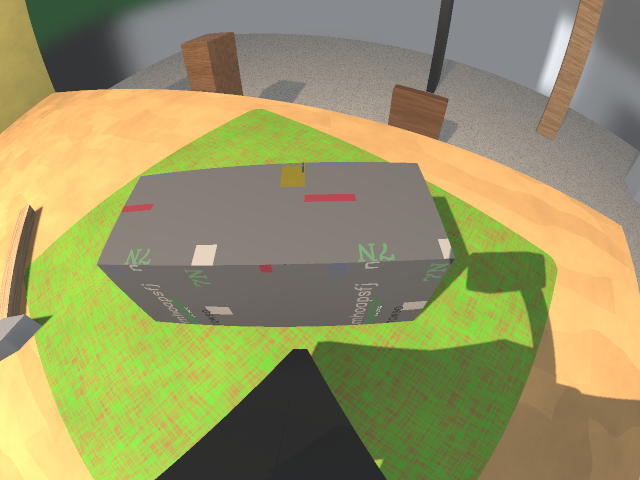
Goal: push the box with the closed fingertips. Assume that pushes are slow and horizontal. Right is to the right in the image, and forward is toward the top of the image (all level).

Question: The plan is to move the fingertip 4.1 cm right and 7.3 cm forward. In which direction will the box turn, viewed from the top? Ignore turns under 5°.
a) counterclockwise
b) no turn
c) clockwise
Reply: a

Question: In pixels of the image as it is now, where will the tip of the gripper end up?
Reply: (370, 242)

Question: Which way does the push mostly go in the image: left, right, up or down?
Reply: up
